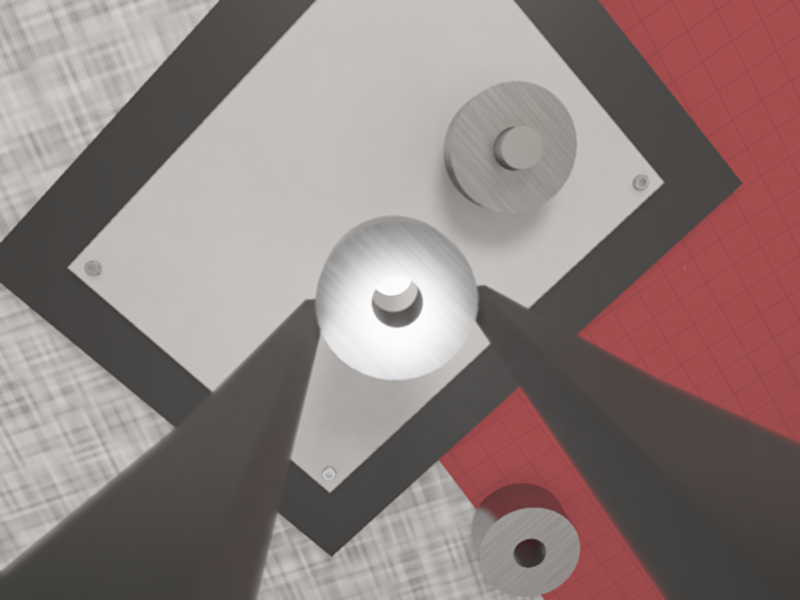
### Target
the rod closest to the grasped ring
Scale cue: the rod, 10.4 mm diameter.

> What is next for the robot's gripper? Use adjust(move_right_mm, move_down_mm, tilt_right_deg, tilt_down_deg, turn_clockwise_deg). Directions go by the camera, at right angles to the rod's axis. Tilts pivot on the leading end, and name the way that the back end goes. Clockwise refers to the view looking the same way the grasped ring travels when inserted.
adjust(0.0, -0.3, -1, 0, 0)
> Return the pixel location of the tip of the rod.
(391, 275)
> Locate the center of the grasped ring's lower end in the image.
(393, 288)
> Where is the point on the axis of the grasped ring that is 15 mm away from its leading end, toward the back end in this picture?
(397, 303)
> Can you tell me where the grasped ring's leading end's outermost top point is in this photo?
(393, 215)
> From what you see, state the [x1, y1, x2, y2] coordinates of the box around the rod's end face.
[371, 255, 411, 294]
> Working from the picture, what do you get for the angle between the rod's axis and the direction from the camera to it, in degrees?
11 degrees
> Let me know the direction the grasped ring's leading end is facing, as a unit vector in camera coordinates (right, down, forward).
[-0.07, -0.22, 0.97]
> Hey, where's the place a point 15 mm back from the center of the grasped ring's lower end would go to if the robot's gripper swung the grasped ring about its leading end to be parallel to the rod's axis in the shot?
(396, 303)
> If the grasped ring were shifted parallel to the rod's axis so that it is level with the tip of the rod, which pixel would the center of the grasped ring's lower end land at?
(391, 276)
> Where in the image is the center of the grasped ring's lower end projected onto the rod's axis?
(393, 286)
